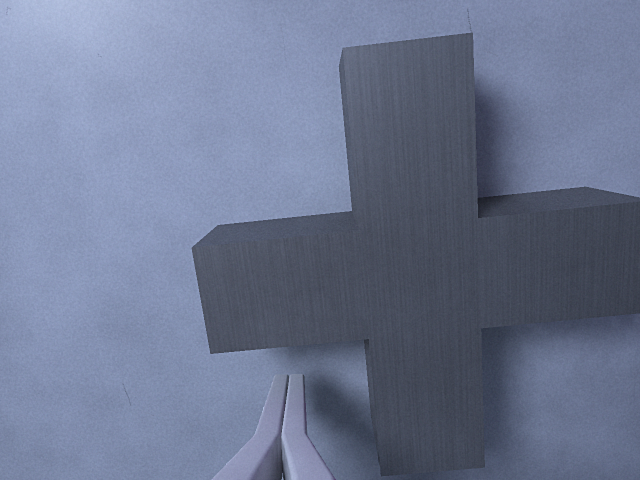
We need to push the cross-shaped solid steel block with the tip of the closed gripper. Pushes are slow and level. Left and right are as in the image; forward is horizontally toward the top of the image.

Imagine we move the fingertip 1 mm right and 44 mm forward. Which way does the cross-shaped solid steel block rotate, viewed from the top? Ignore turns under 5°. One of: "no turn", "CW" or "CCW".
CW

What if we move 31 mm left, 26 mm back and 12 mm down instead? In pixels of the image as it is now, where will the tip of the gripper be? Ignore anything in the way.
(203, 440)

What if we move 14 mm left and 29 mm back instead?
(246, 474)

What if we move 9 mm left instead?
(262, 394)
